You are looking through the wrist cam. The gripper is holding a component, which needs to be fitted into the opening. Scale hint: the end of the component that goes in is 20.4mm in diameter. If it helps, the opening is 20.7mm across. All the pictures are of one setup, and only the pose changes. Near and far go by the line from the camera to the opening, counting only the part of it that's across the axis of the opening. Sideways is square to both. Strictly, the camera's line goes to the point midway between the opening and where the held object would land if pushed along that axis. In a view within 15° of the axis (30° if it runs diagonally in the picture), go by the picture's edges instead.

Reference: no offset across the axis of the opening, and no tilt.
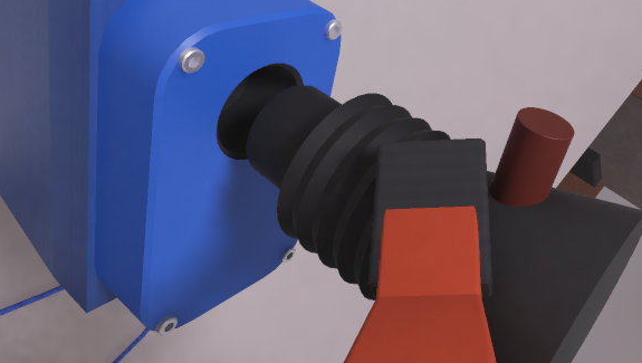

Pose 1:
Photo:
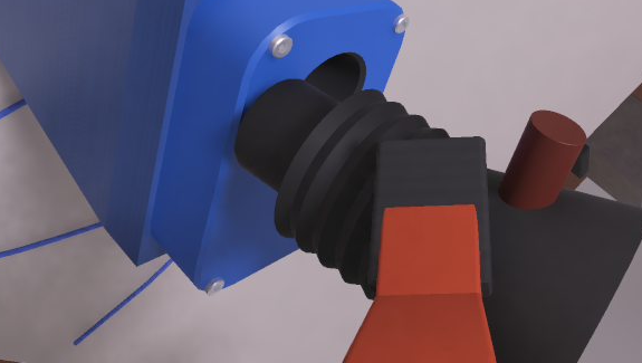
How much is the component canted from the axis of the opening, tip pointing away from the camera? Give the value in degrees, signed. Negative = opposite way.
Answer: -3
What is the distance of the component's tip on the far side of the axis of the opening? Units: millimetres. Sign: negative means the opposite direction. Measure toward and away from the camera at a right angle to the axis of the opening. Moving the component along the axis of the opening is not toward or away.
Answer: -12.2
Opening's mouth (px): (328, 96)
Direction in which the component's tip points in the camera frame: [-0.83, -0.47, 0.31]

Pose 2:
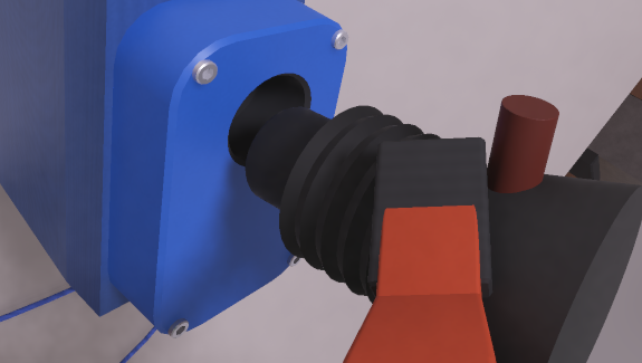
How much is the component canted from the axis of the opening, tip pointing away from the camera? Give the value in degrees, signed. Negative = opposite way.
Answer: 4
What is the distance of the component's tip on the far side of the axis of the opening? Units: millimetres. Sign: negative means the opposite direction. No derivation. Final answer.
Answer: -0.8
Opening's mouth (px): (272, 120)
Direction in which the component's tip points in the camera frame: [-0.83, -0.33, 0.45]

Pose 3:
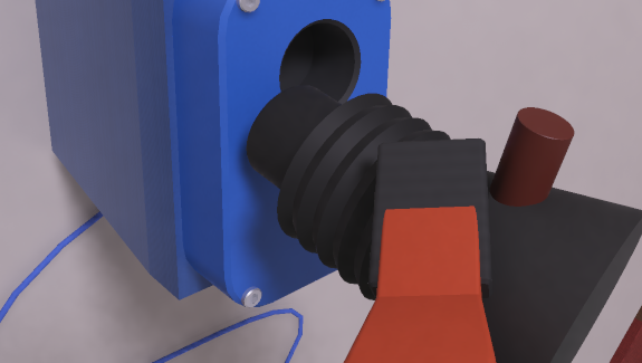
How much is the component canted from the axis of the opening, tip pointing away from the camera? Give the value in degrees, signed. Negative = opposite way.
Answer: -13
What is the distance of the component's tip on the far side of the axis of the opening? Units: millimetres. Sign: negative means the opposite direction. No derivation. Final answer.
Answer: -7.3
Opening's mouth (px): (322, 70)
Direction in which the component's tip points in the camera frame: [-0.79, -0.45, 0.42]

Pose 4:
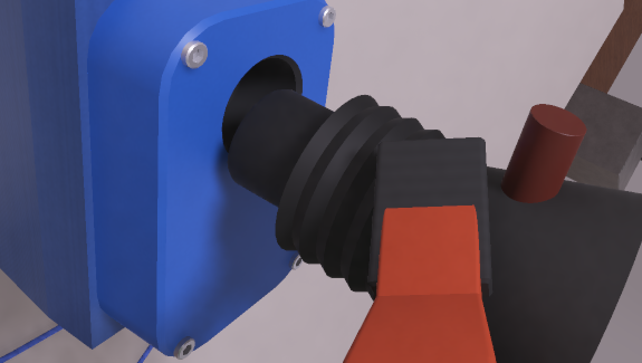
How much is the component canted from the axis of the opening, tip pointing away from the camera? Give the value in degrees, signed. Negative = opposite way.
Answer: -6
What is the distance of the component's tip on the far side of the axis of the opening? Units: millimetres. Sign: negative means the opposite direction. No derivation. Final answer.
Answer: -1.5
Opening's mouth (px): (265, 108)
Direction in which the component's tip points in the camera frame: [-0.87, -0.42, 0.26]
